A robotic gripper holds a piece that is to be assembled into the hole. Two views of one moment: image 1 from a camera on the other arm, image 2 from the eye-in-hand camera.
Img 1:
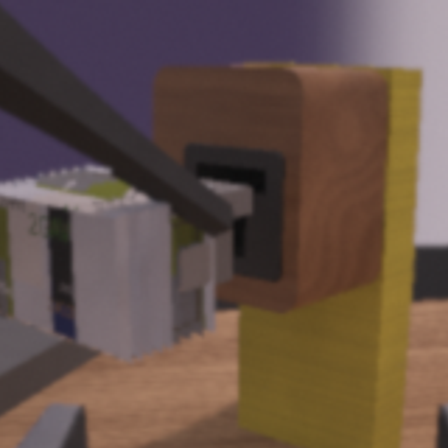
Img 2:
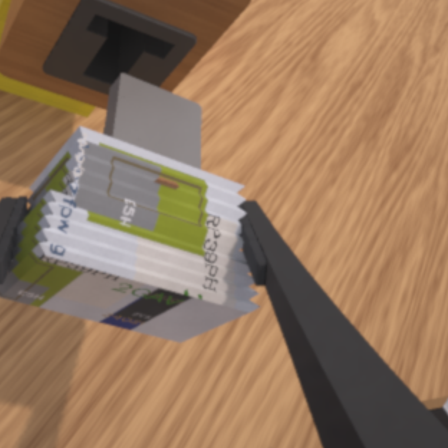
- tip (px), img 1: [217, 228]
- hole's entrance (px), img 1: [229, 211]
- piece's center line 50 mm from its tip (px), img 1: [81, 260]
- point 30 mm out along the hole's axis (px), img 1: [161, 223]
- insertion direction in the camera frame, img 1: [0.60, -0.17, 0.78]
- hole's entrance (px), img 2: [117, 56]
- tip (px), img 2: [140, 110]
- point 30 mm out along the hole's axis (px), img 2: [112, 130]
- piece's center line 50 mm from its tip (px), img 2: [126, 263]
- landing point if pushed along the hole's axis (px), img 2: [141, 70]
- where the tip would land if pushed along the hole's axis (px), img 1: [254, 221]
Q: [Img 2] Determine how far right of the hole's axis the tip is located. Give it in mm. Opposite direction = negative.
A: 8.5
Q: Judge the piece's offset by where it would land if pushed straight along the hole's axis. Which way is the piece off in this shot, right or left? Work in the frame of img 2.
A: It's off to the right.
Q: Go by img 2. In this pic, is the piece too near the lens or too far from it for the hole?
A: Too far
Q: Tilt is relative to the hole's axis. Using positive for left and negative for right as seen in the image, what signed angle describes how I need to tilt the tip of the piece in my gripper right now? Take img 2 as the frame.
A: 3°
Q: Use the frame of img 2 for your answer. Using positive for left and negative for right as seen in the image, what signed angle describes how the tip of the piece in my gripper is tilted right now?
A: -3°
